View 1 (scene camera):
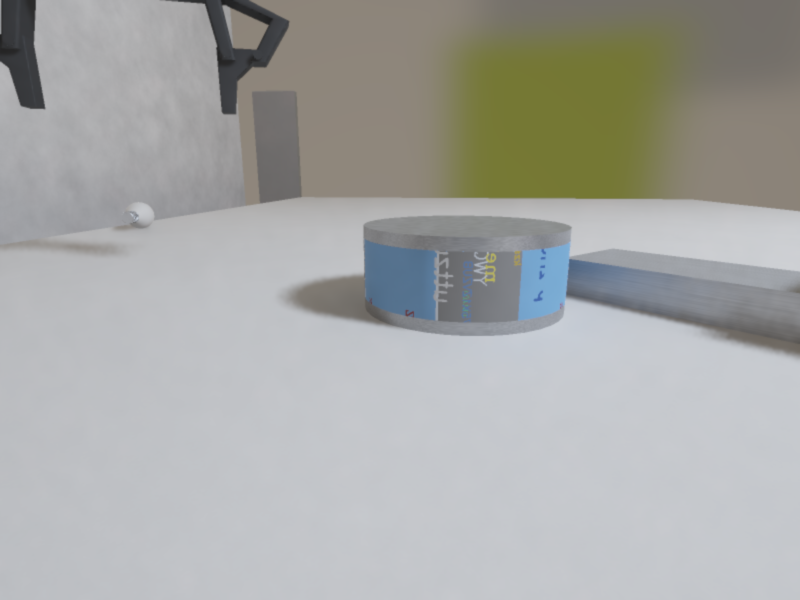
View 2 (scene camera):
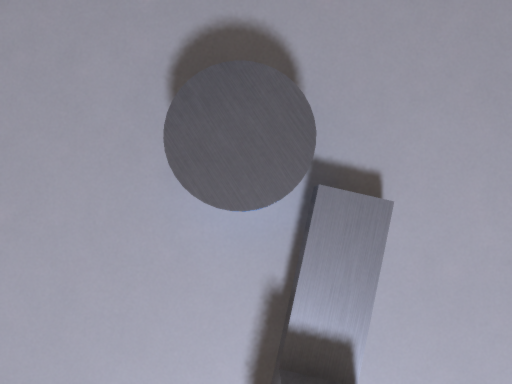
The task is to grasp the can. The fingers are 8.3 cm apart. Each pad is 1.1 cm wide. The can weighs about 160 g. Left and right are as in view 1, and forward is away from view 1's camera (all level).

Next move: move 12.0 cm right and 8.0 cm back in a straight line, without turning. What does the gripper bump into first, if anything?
Nothing
